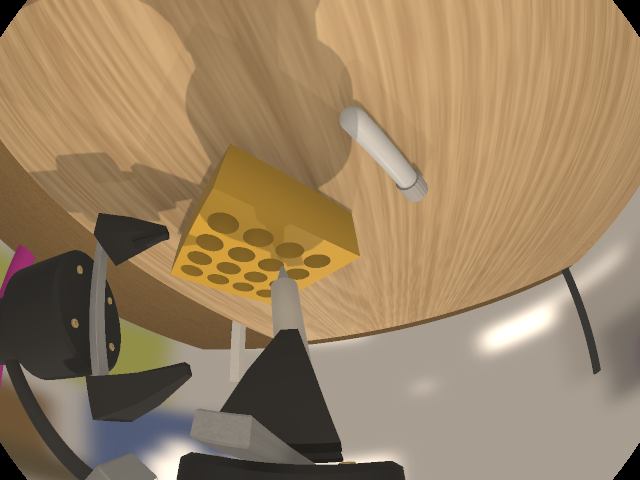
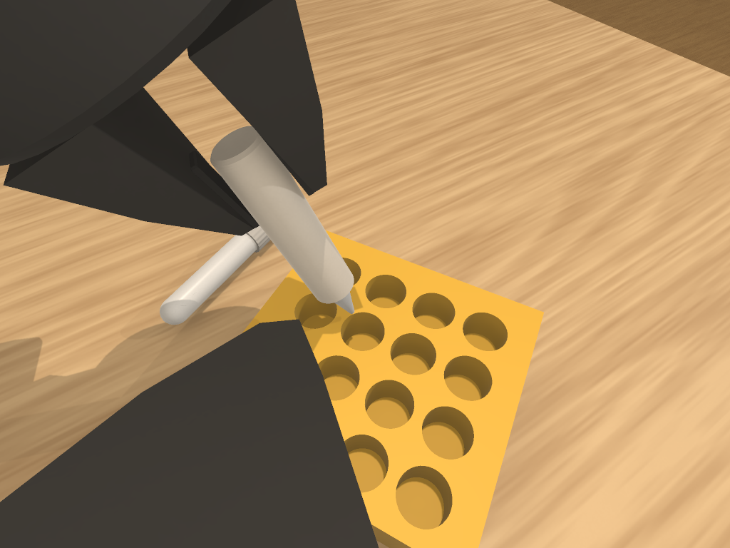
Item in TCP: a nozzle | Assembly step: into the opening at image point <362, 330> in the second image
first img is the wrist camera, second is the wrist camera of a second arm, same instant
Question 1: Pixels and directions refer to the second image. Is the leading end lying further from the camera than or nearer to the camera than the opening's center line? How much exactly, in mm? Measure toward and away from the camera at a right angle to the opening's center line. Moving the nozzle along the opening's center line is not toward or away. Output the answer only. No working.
further, 7 mm
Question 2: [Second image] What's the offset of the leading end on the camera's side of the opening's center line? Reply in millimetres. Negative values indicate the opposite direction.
-7
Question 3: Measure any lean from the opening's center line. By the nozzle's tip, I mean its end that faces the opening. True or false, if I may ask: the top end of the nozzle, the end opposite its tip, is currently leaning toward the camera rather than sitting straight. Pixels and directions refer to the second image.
False
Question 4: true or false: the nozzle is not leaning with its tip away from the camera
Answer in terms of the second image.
true
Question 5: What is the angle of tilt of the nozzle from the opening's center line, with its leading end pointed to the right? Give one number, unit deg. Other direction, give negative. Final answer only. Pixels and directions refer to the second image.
19.9
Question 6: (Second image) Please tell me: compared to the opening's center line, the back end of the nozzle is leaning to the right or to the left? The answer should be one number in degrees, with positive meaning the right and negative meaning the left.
-19.9
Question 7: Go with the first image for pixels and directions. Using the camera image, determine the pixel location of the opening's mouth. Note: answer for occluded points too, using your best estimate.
(270, 265)
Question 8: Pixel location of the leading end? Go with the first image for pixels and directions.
(282, 267)
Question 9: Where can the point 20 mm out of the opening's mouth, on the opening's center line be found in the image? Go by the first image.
(269, 293)
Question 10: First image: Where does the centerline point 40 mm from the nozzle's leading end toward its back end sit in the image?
(287, 316)
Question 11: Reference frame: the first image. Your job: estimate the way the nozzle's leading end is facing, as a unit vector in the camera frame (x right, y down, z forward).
[-0.18, -0.56, 0.80]
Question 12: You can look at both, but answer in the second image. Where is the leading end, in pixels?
(352, 311)
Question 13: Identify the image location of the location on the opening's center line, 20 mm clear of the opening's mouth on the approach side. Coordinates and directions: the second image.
(362, 303)
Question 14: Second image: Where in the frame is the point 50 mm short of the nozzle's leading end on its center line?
(293, 227)
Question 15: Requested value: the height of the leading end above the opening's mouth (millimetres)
3 mm
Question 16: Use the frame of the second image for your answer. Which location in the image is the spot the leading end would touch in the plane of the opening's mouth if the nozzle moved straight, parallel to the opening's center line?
(352, 315)
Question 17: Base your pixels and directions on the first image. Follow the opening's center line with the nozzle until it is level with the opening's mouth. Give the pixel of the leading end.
(282, 263)
